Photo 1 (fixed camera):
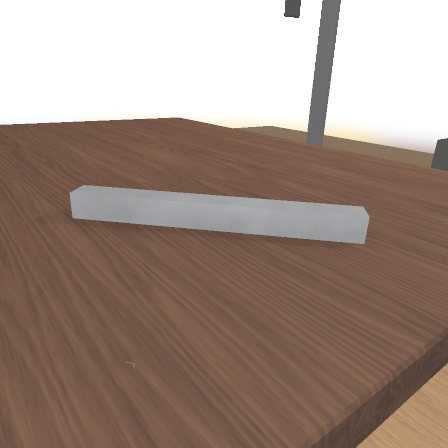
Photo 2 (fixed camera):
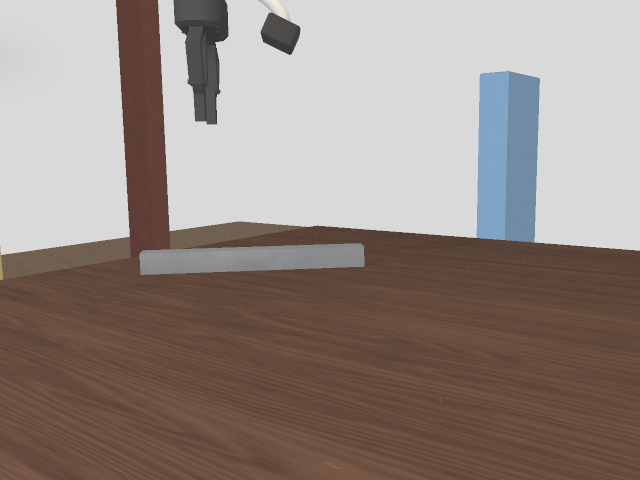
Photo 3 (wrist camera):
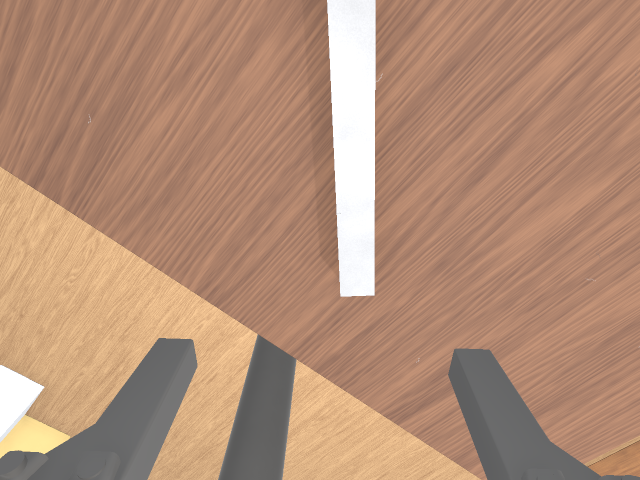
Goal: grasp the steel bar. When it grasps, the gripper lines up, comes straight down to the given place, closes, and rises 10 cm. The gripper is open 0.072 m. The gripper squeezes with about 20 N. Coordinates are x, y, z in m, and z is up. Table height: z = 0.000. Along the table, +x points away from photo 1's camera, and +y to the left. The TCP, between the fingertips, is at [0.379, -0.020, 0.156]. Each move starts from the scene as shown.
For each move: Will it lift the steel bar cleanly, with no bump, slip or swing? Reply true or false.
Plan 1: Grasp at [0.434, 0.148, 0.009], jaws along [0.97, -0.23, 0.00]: false
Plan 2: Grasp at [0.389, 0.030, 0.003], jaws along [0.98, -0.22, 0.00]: true
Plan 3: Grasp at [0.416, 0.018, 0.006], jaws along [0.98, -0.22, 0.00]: true
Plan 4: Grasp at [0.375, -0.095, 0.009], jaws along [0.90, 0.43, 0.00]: false
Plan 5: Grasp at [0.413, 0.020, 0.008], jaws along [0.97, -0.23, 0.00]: true
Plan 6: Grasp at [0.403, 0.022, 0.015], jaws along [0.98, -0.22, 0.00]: true
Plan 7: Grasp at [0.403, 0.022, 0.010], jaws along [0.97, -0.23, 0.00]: true
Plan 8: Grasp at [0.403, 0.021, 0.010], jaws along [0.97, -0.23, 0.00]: true
